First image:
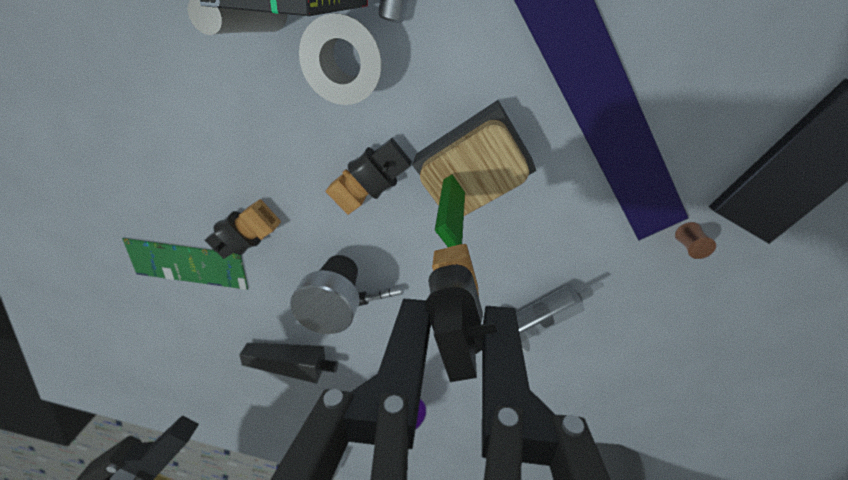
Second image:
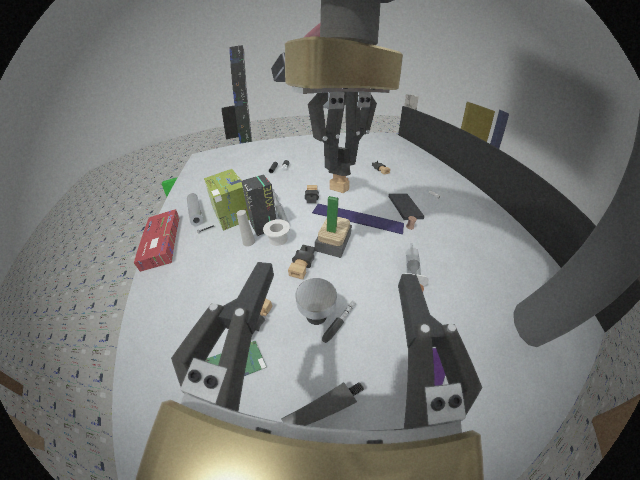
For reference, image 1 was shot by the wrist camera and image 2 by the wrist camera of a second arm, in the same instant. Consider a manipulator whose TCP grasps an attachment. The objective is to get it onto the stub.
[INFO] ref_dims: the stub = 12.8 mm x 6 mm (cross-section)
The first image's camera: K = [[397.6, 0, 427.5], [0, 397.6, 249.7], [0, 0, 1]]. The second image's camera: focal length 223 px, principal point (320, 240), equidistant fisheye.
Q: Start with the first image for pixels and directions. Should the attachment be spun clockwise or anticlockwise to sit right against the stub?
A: anticlockwise
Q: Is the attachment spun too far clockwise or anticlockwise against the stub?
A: clockwise
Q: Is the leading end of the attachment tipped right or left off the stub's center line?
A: Left
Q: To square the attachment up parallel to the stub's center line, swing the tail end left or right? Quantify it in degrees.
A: Left, 2°
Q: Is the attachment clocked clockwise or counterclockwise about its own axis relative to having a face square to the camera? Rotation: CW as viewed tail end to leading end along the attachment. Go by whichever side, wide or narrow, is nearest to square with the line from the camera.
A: Counterclockwise
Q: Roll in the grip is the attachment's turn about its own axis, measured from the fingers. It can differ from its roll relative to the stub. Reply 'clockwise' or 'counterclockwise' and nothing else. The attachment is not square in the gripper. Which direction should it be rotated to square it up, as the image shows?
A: clockwise
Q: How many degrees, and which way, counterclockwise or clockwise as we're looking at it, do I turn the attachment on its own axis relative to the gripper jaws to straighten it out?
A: 18 degrees clockwise
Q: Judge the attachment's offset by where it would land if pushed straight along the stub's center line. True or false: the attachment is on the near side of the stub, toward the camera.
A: False
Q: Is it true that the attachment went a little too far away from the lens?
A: Yes
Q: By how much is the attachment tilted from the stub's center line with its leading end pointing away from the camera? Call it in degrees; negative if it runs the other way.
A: 7
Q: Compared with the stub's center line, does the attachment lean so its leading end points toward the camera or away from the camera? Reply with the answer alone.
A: Away
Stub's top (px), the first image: (448, 239)
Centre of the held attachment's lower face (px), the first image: (456, 268)
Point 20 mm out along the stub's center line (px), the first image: (445, 267)
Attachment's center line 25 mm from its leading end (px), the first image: (456, 304)
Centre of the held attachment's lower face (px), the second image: (339, 189)
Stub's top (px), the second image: (333, 197)
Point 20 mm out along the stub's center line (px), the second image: (334, 183)
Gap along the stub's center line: 0.013 m
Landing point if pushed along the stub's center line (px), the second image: (338, 198)
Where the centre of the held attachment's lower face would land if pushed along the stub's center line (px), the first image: (457, 251)
